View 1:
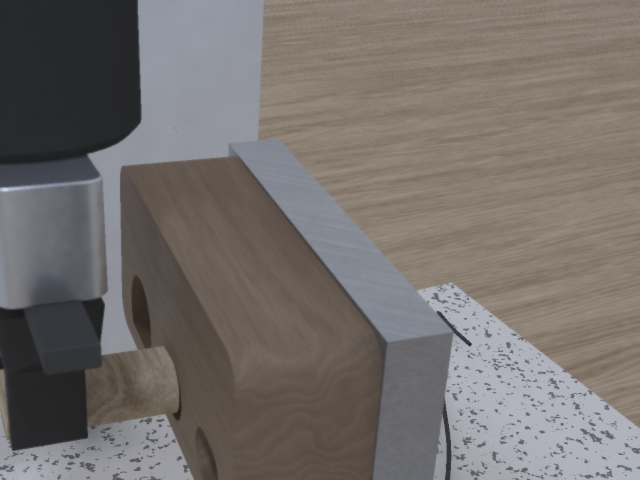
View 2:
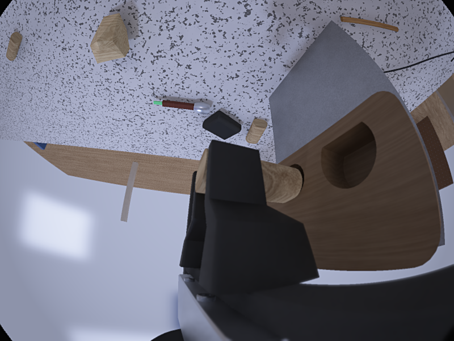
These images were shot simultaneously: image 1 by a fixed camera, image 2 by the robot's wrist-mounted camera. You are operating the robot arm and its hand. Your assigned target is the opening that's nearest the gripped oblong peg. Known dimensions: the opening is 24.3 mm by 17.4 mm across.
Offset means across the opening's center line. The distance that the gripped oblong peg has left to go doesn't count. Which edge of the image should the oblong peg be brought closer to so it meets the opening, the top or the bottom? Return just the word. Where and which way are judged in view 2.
top
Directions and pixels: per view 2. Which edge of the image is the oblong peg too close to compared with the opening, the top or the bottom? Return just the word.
bottom
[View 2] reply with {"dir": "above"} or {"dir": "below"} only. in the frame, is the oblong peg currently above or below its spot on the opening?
{"dir": "below"}
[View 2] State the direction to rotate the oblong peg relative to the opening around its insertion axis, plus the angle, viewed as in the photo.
clockwise, 6.2°
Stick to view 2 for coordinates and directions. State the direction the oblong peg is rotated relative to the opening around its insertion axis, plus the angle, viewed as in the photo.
counterclockwise, 6.2°
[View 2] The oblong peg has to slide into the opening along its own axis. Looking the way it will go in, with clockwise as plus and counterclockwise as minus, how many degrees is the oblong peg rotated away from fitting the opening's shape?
-6.2°
